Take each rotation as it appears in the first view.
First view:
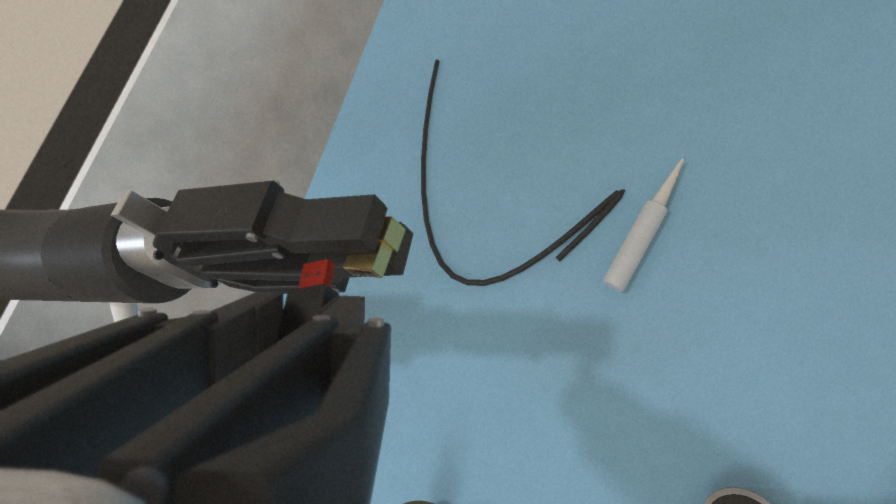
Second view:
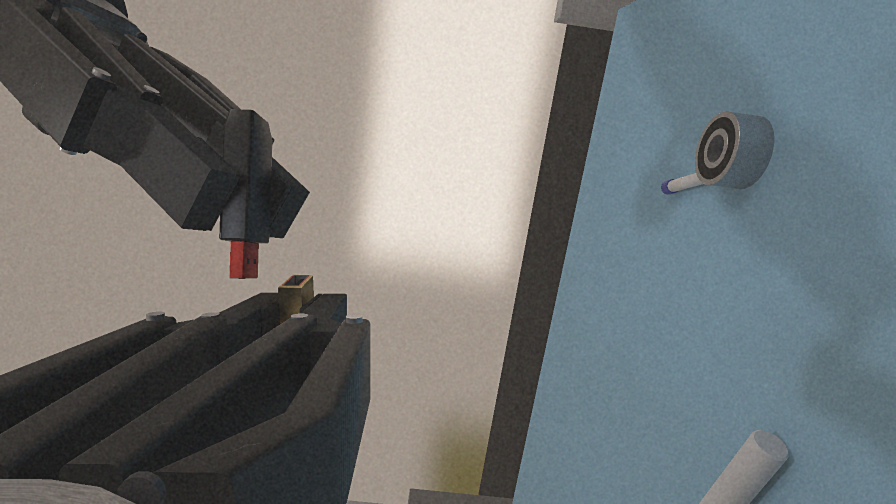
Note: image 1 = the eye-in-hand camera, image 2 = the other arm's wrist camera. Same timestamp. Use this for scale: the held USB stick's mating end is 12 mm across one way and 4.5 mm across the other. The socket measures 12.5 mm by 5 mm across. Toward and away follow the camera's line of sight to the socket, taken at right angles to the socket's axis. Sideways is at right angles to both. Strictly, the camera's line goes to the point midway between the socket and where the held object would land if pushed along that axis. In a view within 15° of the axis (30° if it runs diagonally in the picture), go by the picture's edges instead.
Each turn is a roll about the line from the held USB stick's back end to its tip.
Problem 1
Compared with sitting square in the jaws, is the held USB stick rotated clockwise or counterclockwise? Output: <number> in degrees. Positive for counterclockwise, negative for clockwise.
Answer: 26
